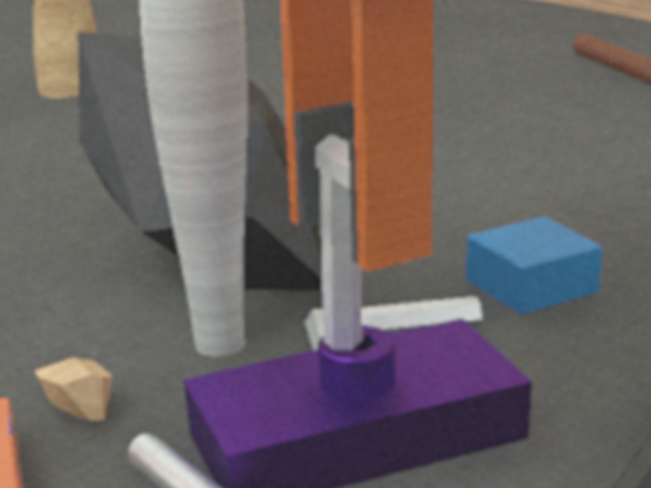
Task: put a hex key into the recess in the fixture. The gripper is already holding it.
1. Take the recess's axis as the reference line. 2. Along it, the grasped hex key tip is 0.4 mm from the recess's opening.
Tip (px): [342, 342]
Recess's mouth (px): [356, 341]
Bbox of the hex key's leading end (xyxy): [327, 335, 358, 349]
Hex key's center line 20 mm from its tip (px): [341, 252]
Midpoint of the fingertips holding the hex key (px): [359, 236]
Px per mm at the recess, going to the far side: 2.4
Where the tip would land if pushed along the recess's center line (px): [343, 344]

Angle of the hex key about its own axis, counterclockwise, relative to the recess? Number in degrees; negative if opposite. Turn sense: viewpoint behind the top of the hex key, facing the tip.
8

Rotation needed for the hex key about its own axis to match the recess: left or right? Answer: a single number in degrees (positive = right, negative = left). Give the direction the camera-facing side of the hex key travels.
-8

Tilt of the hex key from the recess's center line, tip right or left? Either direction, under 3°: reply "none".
none

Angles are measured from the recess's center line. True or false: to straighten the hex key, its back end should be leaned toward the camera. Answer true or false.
false

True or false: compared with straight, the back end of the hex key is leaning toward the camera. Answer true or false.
true
